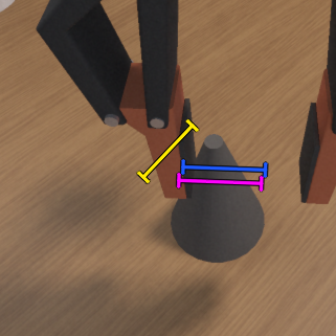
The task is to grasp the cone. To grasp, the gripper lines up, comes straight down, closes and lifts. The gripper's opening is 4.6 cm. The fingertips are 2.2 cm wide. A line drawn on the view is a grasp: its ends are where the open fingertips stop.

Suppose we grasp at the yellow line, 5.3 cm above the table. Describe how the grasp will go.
The fingers miss it, and close on air.
